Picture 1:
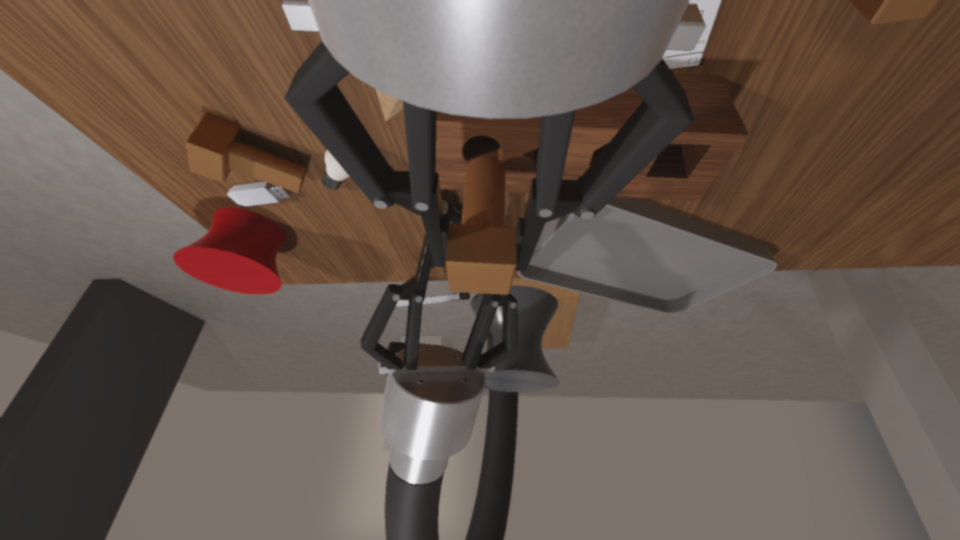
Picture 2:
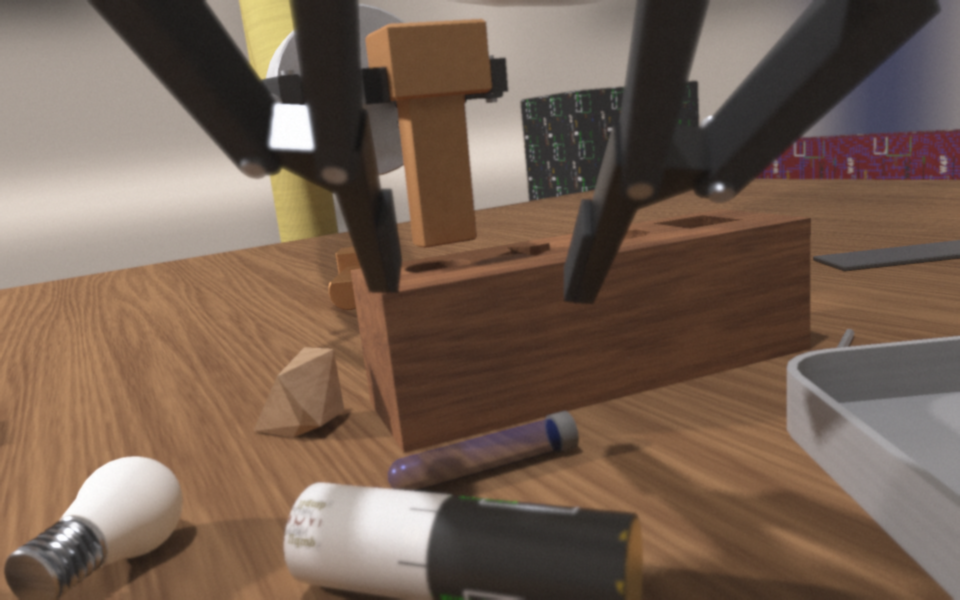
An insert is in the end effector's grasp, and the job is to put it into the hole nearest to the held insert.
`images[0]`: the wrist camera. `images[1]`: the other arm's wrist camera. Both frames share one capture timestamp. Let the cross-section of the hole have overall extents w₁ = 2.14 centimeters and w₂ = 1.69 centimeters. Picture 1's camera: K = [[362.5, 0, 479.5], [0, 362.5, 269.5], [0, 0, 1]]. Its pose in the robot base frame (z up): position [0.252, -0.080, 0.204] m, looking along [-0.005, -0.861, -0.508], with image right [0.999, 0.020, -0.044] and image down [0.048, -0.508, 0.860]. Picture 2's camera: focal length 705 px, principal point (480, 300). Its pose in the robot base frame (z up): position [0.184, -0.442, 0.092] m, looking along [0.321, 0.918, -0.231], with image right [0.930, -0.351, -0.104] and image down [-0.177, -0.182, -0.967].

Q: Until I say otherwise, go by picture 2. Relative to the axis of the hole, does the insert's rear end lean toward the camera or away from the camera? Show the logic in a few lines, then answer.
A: If it were straight, the insert would be seen about 82° from end-on
It's seen about 79° from end-on
Its rear end leans 82 - 79 = 3° toward the camera, so its tip points away from the camera
So: toward
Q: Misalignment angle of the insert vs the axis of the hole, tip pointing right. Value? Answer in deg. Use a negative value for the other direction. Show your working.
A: Tip at (445, 241)
50 mm back along its center line: (428, 83)
If it were straight, that would be at (426, 83)
The difference has a component of 2.1 px right
At about 3.21 px/mm, that's 2.1 / 3.21 = 0.7 mm
Its rear end leans asin(0.7 / 50) = 1° that way, so its tip points left
So: -1
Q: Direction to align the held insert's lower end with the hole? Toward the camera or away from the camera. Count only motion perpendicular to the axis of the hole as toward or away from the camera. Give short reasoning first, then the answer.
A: Picture 2: tip at (445, 241), hole at (437, 265)
Picture 1: tip at (485, 169), hole at (482, 152)
Let g be the gap along the axis, d the offset away from picture 2's camera, and s the offset to the right in picture 2
s ≈ 3.5 mm
In picture 2 it looks 7.7 mm out along the axis: 0.98 g + 0.18 d = 7.7
In picture 1 it looks 8.6 mm out along the axis: 0.66 g - 0.72 d + 0.2 s = 8.6
Solving: g = 8.4 mm, d = -3.2 mm
So: away
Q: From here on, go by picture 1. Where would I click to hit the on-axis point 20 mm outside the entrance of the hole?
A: (480, 179)
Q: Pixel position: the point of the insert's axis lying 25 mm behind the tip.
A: (483, 207)
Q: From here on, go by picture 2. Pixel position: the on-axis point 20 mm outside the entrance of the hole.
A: (430, 206)
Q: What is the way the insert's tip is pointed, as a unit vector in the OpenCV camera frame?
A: [0.09, 0.96, 0.28]
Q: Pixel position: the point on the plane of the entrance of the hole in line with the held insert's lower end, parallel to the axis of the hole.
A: (448, 266)
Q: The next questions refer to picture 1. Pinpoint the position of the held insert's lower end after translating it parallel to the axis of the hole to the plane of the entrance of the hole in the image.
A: (486, 158)
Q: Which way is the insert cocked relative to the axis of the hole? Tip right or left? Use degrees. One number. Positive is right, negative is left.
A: 0
